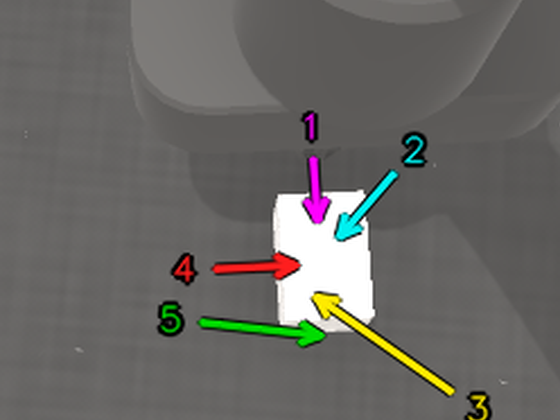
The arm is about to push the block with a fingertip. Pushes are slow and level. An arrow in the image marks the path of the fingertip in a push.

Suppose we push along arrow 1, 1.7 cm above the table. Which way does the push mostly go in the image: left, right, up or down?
down

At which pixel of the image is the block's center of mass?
(321, 263)

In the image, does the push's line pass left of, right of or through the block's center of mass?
Through it

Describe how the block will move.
It slides along with almost no turn.
